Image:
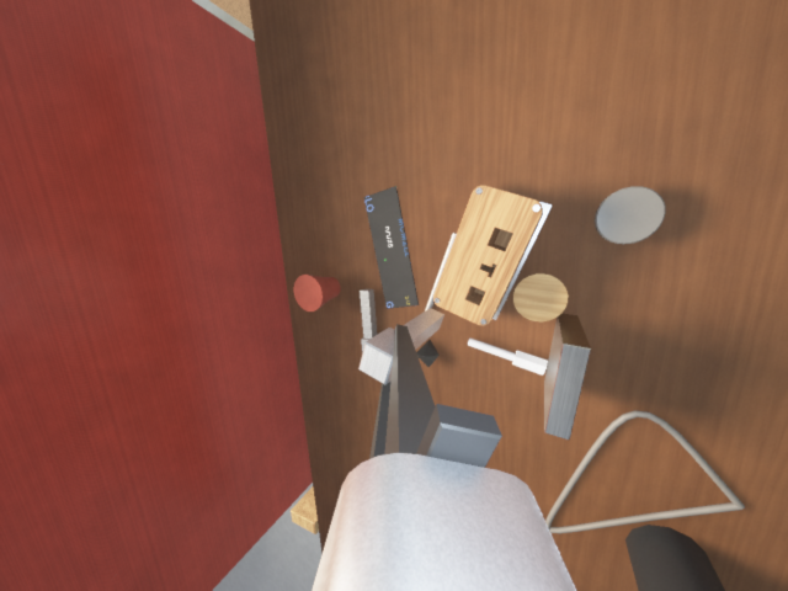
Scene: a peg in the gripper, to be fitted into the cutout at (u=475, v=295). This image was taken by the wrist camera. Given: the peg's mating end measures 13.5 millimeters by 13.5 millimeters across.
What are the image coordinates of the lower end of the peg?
[434, 318]
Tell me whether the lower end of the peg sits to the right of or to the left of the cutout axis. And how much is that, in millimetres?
Left, 25.1 mm
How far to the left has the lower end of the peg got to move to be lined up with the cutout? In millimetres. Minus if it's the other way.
-25.1
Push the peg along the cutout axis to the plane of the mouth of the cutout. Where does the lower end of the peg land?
[447, 308]
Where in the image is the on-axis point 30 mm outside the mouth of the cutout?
[467, 303]
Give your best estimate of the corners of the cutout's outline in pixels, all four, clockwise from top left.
[471, 285], [485, 292], [479, 306], [465, 299]
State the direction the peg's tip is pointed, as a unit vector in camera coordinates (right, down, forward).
[0.46, -0.22, 0.86]
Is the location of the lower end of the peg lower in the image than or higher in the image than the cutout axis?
Lower
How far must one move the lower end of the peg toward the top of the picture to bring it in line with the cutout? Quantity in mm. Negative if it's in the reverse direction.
14.6
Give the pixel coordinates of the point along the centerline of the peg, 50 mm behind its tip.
[410, 337]
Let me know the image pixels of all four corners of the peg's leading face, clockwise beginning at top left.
[430, 307], [444, 314], [439, 328], [425, 321]
